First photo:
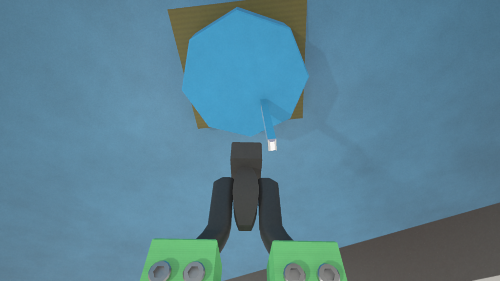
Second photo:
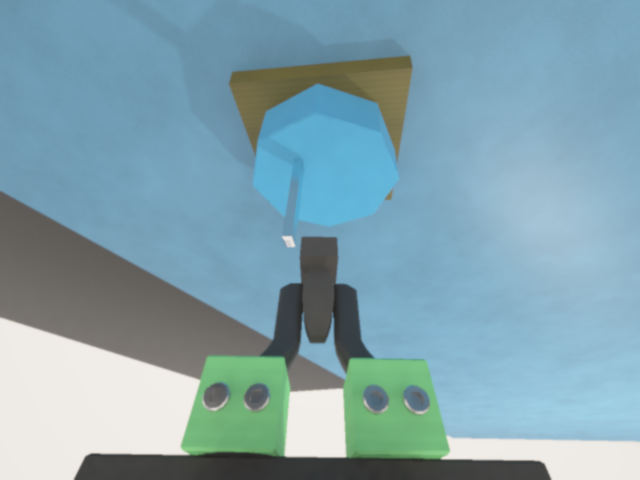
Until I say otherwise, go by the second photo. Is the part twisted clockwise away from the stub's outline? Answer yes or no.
Yes

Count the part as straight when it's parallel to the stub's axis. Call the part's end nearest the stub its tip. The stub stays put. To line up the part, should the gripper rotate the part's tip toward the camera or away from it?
Rotate the tip 11° toward the camera.

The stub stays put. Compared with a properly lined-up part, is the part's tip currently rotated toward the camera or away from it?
The tip is rotated 11° away from the camera.

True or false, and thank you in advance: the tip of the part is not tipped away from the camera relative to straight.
False

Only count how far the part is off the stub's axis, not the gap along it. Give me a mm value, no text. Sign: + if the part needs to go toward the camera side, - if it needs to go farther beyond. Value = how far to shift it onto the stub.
-2.6

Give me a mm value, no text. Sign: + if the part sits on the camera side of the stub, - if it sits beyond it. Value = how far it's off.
2.6

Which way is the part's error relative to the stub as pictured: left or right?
Right

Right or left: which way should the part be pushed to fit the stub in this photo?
It should be pushed to the left.
